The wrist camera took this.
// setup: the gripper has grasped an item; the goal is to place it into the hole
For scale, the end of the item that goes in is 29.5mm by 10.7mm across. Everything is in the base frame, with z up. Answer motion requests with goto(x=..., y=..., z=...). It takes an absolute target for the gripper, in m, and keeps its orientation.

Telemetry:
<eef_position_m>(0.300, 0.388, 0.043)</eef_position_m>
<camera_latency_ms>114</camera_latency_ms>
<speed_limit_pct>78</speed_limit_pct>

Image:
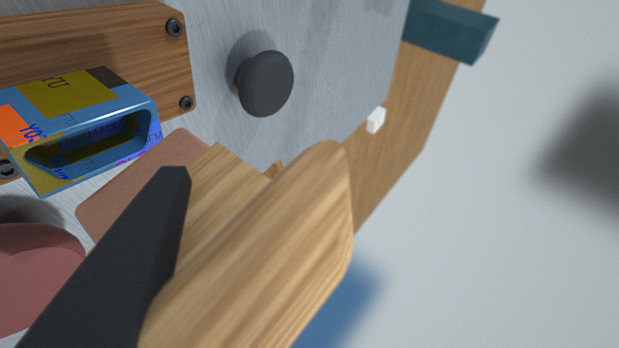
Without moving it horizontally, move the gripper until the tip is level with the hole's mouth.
goto(x=0.300, y=0.388, z=0.017)

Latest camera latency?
114 ms

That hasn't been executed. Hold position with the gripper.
goto(x=0.300, y=0.388, z=0.043)
